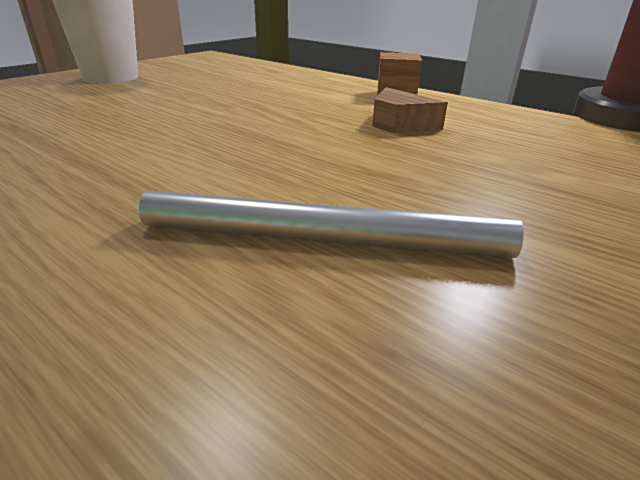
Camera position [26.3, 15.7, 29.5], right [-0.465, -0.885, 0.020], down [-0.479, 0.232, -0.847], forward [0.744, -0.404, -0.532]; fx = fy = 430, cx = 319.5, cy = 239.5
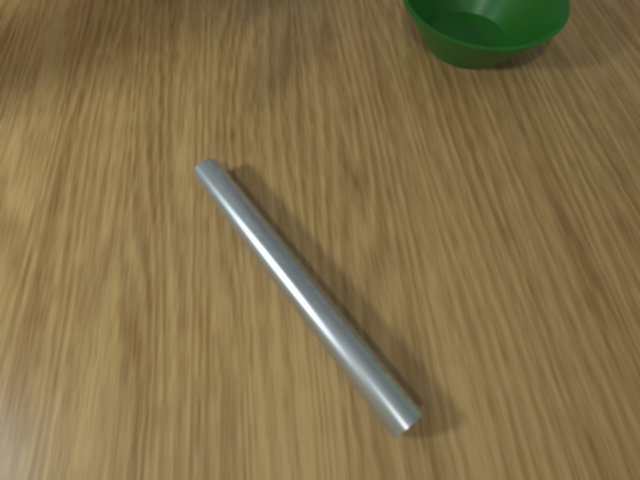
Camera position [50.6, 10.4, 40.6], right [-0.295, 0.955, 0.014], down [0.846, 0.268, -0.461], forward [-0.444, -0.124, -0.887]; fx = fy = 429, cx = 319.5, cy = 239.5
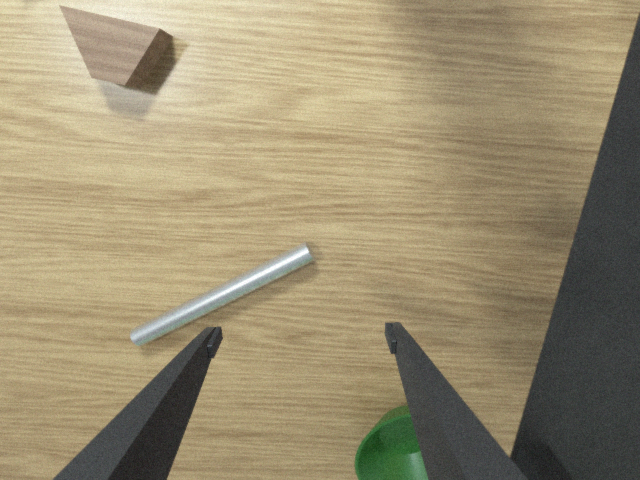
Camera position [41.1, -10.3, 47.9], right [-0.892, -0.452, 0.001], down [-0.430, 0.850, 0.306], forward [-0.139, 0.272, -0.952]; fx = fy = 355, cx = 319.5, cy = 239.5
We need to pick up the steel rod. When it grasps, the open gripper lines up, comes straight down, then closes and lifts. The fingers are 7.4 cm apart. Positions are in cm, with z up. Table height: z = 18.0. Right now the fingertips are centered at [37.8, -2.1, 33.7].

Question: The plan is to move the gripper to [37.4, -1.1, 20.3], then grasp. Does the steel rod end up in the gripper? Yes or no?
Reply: No
